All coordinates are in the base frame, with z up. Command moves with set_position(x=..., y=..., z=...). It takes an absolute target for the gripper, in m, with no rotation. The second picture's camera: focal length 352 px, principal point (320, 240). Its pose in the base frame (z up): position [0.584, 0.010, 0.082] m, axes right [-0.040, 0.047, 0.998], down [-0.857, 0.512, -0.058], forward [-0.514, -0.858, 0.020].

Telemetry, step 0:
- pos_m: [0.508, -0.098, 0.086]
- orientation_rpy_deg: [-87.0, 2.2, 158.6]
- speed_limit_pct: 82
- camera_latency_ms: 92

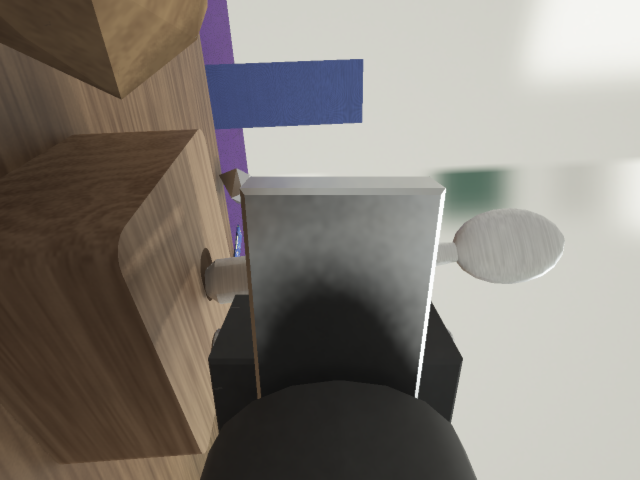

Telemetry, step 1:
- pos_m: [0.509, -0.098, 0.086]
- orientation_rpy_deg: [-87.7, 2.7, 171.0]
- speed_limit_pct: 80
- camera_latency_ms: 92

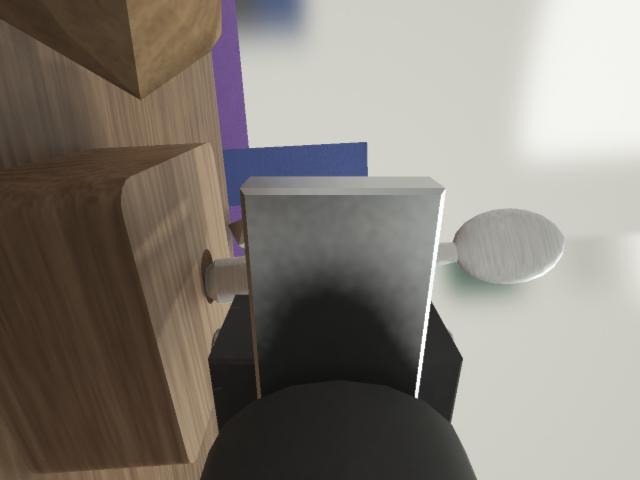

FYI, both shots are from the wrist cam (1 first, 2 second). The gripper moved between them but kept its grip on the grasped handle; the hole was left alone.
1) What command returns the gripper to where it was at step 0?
set_position(x=0.508, y=-0.098, z=0.086)

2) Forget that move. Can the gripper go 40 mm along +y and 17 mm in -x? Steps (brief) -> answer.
Now at [0.509, -0.098, 0.086]
Move by [-0.017, 0.040, 0.000]
x: 0.509 - 0.017 = 0.492
y: -0.098 + 0.040 = -0.058
z: 0.086 + 0.000 = 0.086
Answer: set_position(x=0.492, y=-0.058, z=0.086)

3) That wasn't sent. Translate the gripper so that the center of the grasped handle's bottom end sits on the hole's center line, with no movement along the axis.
set_position(x=0.509, y=-0.102, z=0.086)
